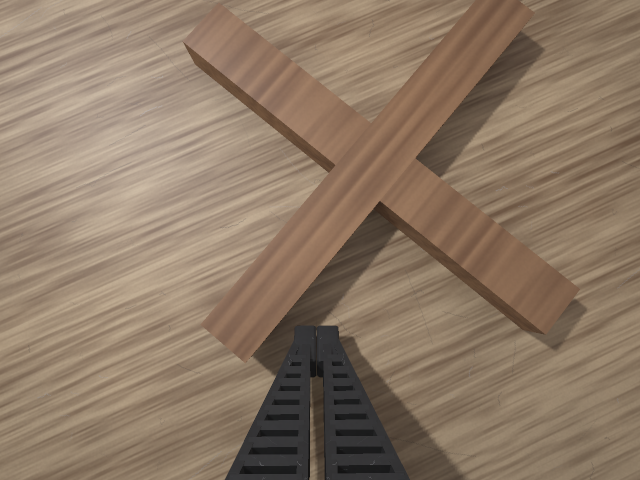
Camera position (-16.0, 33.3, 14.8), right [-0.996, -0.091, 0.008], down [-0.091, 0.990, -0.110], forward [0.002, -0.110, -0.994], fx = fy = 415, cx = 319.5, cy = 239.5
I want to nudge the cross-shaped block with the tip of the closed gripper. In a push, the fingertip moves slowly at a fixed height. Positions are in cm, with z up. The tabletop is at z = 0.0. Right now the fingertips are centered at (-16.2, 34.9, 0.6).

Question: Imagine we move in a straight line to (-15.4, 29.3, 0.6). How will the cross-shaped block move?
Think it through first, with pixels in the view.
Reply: The push goes from (316, 333) to (310, 169).
In the view, it goes mostly up.
The center of mass is at (372, 167).
The push's line passes left of the center of mass.
Pushing up, left of the center of mass, turns it clockwise.
Answer: It slides, and turns clockwise by about 25° (seen from above).
